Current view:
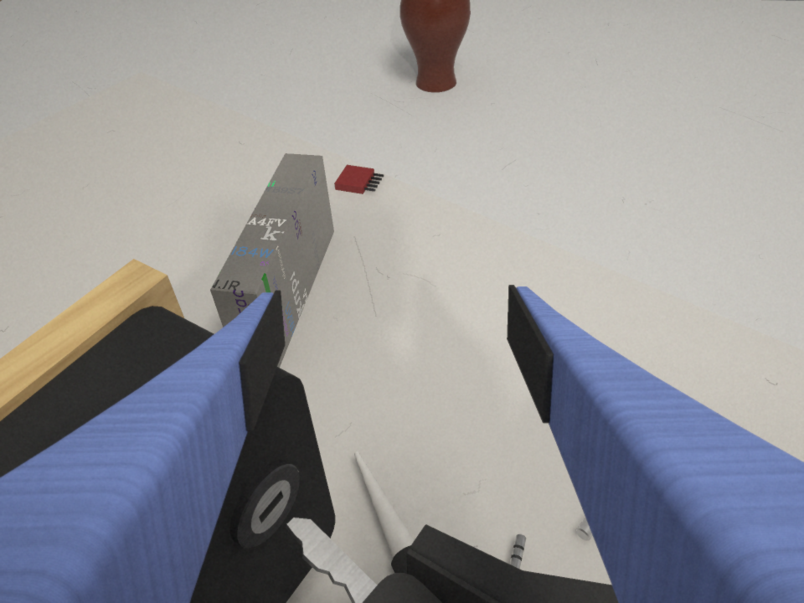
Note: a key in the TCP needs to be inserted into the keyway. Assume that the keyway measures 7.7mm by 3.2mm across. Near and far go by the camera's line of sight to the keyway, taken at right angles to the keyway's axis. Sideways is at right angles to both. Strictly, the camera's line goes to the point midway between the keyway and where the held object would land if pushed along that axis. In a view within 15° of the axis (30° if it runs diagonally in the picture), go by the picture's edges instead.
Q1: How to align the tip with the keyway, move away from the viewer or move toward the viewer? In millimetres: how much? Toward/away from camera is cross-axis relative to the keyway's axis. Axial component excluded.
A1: 2.9 mm toward

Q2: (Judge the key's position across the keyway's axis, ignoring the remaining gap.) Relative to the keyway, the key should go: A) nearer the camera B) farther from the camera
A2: A

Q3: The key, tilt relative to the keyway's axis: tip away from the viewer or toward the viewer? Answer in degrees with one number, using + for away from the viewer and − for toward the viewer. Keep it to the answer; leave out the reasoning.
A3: -15

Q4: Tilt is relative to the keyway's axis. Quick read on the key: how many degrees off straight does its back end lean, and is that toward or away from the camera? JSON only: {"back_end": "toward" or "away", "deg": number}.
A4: {"back_end": "away", "deg": 15}

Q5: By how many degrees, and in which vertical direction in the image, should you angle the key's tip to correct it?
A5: 12° down

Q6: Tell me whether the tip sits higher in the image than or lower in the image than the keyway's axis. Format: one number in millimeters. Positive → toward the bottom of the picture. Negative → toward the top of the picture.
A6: +0.8

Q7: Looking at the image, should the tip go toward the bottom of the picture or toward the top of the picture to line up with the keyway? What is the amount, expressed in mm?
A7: 0.8 mm up

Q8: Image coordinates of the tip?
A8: (289, 522)

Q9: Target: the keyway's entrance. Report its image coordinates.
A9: (271, 506)

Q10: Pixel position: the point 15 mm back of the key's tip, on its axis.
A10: (337, 570)

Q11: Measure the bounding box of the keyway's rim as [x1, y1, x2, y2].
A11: [258, 489, 283, 523]

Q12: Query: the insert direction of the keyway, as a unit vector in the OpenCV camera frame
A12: [-0.84, -0.36, 0.41]

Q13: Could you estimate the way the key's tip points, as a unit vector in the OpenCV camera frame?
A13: [-0.74, -0.62, 0.25]

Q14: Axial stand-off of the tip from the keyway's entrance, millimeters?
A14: 4.7 mm

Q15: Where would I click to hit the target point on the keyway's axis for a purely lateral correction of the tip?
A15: (287, 516)

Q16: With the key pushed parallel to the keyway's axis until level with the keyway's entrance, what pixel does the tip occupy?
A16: (274, 512)

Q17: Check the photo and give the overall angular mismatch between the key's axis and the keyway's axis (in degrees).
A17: 19

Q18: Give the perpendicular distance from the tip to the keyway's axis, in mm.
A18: 3.0
